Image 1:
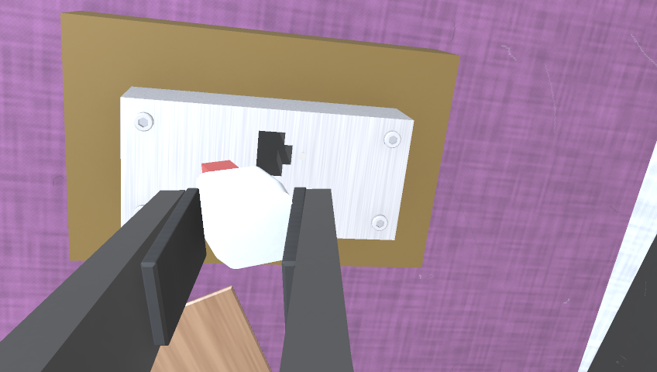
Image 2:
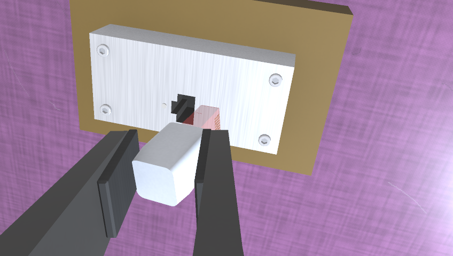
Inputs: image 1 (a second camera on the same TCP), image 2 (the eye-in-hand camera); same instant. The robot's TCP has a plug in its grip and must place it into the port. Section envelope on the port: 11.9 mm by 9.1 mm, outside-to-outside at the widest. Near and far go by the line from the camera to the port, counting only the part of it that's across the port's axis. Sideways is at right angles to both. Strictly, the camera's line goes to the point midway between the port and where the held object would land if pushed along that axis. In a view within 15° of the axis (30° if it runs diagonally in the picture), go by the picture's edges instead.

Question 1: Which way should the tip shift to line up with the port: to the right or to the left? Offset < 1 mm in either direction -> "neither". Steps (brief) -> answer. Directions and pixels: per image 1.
Tip at (217, 185), port at (270, 153)
Gap along the axis ≈ 14.3 mm
Pushed straight in, it lands at (218, 167)
Its miss has a component of 53.0 px to the left
Scale that way ≈ 3.89 px/mm
Offset = 53.0 / 3.89 = 13.6 mm
So: Right
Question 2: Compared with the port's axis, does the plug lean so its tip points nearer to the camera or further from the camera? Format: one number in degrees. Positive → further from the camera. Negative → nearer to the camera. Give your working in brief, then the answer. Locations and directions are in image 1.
Tip at (217, 185)
30 mm back along its center line: (251, 222)
If it were straight, that would be at (215, 238)
The difference has a component of 10.3 px nearer to the camera
At about 4.98 px/mm, that's 10.3 / 4.98 = 2.1 mm
Its tail end leans asin(2.1 / 30) = 4° that way, so its tip points further from the camera
So: +4
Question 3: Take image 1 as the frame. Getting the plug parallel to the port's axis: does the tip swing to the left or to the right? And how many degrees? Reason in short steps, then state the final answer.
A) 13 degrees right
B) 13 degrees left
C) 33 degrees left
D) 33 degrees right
Tip at (217, 185)
30 mm back along its center line: (251, 222)
If it were straight, that would be at (215, 238)
The difference has a component of 37.6 px to the right
At about 5.51 px/mm, that's 37.6 / 5.51 = 6.8 mm
Its tail end leans asin(6.8 / 30) = 13° that way, so its tip points to the left
So: A
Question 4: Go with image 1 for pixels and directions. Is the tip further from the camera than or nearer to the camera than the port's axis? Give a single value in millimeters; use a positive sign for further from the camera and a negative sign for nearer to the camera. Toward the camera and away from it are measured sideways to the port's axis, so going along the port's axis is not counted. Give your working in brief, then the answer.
Image 1: tip at (217, 185), port at (270, 153)
Image 2: tip at (211, 121), port at (185, 109)
Let g be the gap along the axis, d the offset away from image 1's camera, and s the offset to the right in image 1
s ≈ -13.6 mm
In image 1 it looks 4.0 mm out along the axis: 0.28 g + 0.95 d + 0.16 s = 4.0
In image 2 it looks -1.8 mm out along the axis: 0.49 g - 0.69 d + 0.53 s = -1.8
Solving: g = 14.3 mm, d = 2.3 mm
So: +2.3
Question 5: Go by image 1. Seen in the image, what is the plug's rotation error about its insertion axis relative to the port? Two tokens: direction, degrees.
anticlockwise 8
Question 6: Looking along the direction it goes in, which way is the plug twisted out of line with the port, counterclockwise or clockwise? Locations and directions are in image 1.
It's twisted 8° counterclockwise out of line.
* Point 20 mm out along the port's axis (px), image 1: (276, 177)
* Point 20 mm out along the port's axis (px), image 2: (168, 133)
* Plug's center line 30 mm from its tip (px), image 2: (164, 172)
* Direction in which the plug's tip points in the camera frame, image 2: [0.40, -0.48, 0.78]
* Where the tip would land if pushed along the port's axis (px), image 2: (220, 104)
